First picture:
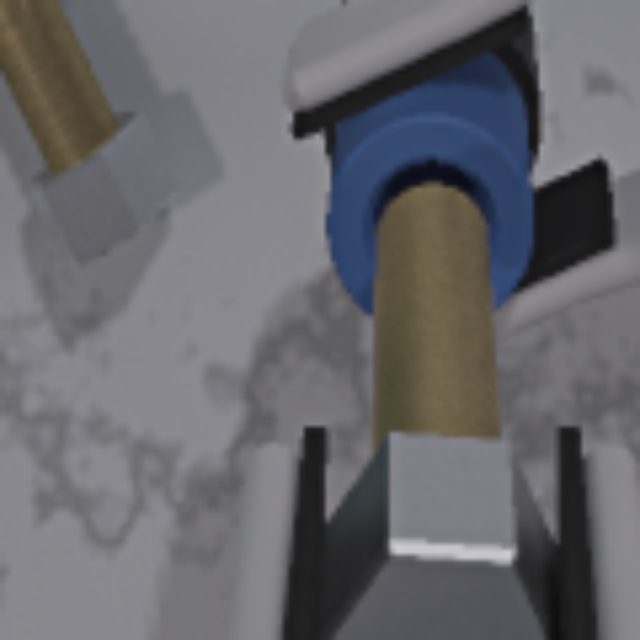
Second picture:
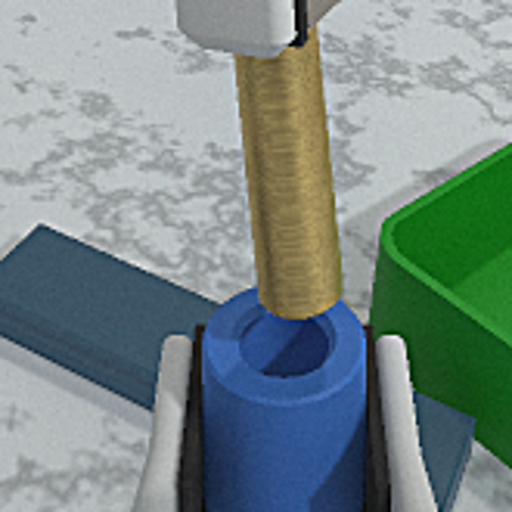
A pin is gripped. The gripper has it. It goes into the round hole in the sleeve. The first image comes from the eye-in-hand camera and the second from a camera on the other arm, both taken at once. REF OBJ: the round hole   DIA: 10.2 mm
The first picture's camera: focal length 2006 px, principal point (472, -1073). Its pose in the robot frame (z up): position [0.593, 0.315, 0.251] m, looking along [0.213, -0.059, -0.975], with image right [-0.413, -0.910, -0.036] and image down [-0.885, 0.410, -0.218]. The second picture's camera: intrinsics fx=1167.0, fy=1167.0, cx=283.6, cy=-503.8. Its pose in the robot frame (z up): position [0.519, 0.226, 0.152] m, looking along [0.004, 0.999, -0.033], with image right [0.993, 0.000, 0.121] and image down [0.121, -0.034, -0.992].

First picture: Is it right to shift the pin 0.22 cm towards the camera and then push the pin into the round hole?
Not yet. That move goes the wrong way. Tilt the pin's tail end 5.6° towards the camera, pivoting on its tip. Move the pin 0.22 cm away from the camera. Then guide it straight in.
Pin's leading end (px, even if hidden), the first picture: (431, 237)
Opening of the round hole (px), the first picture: (430, 227)
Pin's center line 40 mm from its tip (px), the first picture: (441, 631)
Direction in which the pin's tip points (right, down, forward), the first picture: [-0.03, 0.01, 1.00]
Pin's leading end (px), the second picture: (300, 291)
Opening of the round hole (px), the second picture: (284, 336)
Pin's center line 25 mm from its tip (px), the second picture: (278, 70)
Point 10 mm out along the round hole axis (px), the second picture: (284, 249)
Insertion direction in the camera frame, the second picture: [0.00, 1.00, 0.03]
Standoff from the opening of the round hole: 0.60 cm
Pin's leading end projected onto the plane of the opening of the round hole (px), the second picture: (300, 344)
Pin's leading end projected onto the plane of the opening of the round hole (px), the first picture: (432, 201)
